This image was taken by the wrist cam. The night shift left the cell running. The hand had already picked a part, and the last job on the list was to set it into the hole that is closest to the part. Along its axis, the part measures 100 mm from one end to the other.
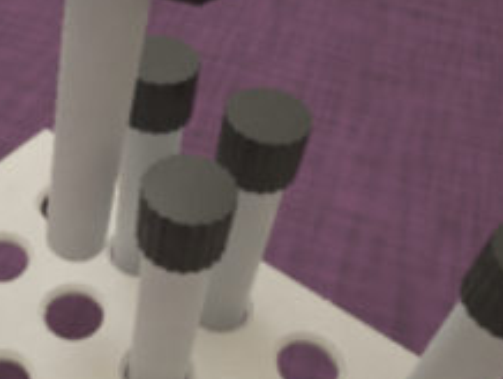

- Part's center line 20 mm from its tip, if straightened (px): (76, 168)
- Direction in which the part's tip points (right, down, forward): [-0.12, 0.67, 0.73]
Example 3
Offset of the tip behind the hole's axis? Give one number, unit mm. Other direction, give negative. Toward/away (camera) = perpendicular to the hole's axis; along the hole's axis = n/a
1
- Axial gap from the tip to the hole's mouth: 24 mm
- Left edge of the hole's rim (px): (43, 311)
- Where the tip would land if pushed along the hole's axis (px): (74, 309)
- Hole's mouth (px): (74, 311)
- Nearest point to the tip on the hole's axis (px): (74, 243)
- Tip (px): (75, 240)
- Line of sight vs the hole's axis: 34.3 degrees
